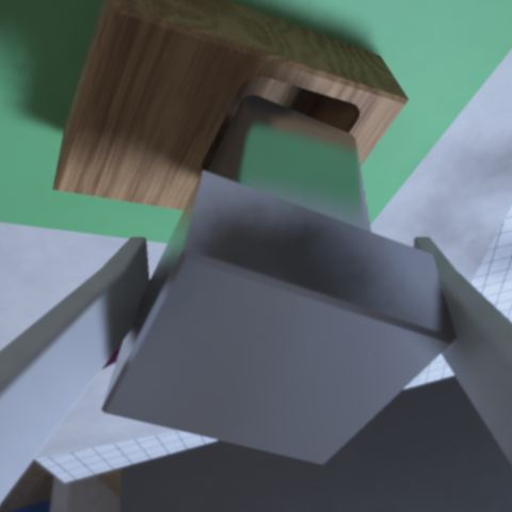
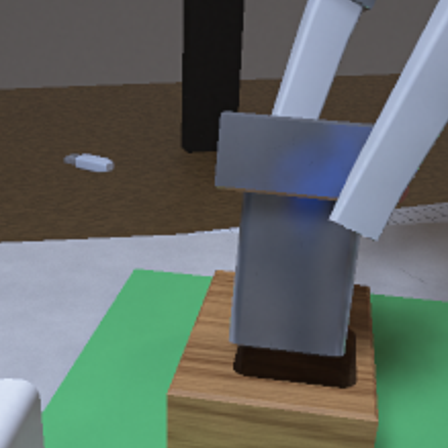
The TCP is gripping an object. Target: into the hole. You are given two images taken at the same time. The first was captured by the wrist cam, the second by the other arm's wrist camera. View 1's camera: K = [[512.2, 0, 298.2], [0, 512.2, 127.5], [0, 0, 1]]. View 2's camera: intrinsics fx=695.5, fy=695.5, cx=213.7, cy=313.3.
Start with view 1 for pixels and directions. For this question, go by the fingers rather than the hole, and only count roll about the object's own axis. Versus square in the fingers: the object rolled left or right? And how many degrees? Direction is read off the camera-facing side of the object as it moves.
26° right

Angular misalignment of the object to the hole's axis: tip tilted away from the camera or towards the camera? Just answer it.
Away

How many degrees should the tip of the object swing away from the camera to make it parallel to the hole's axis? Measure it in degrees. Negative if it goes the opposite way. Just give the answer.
-10

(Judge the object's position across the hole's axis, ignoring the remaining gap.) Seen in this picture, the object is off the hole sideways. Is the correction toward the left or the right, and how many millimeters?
Toward the right, 2 mm

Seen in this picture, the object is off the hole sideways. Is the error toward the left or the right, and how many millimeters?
Toward the left, 2 mm

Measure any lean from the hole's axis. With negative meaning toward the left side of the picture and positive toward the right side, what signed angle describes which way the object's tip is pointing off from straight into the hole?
+11°

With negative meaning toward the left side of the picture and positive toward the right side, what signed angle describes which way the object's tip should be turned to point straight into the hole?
-11°

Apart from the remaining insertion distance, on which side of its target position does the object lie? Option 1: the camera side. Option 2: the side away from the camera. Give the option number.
2

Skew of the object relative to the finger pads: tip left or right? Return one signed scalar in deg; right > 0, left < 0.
0
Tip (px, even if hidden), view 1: (278, 160)
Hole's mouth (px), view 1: (280, 141)
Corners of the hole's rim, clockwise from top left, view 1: (247, 71), (366, 107), (306, 195), (196, 174)
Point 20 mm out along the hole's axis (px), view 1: (293, 183)
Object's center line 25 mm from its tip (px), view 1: (276, 211)
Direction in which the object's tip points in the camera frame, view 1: [0.00, -0.54, 0.84]
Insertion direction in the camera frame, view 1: [-0.22, -0.63, 0.74]
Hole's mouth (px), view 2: (296, 349)
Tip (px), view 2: (287, 336)
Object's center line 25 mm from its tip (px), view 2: (295, 270)
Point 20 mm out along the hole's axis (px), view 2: (302, 302)
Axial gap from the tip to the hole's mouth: 5 mm
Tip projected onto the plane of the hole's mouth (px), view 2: (285, 348)
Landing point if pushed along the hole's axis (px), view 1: (276, 149)
